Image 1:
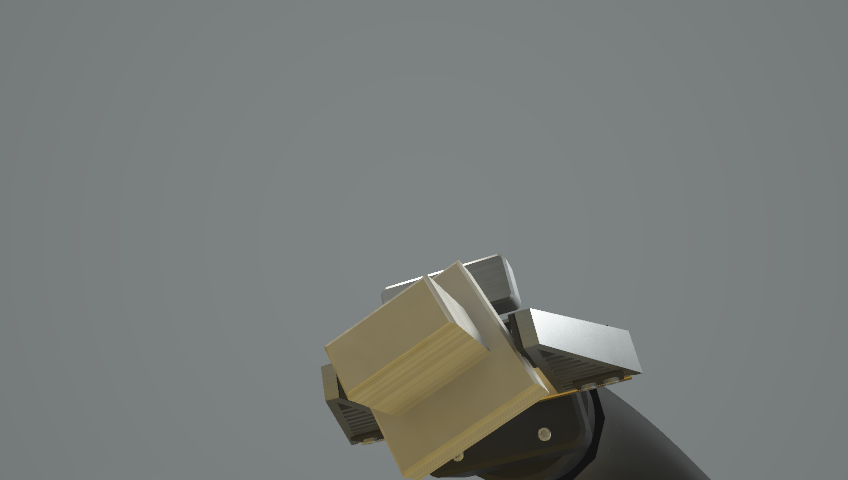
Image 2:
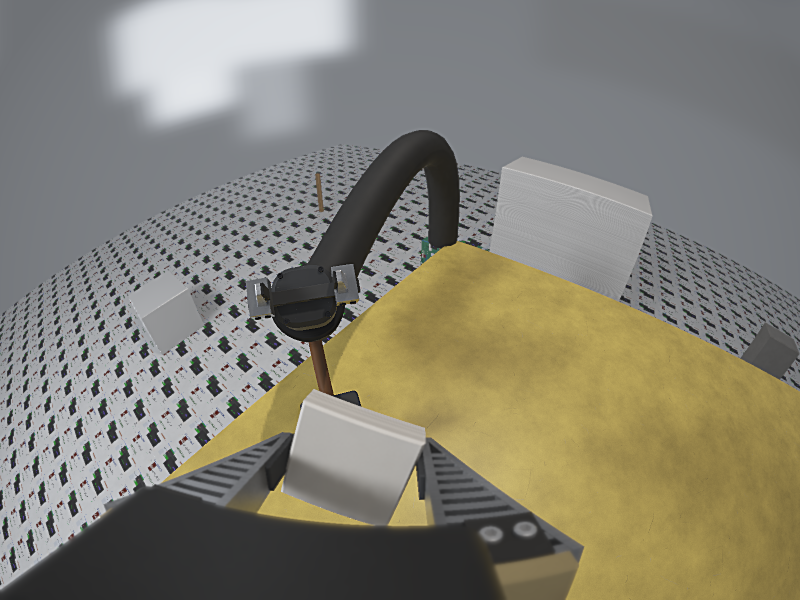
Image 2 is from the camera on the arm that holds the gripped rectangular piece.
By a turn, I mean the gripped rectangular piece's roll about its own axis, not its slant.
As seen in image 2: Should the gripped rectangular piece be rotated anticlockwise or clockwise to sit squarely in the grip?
anticlockwise
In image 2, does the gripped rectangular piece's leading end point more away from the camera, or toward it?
away
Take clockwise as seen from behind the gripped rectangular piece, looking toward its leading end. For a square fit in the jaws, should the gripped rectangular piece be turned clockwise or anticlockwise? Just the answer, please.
anticlockwise
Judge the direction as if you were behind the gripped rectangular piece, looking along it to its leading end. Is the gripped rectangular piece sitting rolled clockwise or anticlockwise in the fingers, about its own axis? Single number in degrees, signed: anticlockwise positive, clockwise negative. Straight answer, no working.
-19
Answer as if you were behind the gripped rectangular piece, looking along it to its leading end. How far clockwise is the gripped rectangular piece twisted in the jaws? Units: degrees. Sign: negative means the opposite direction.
19
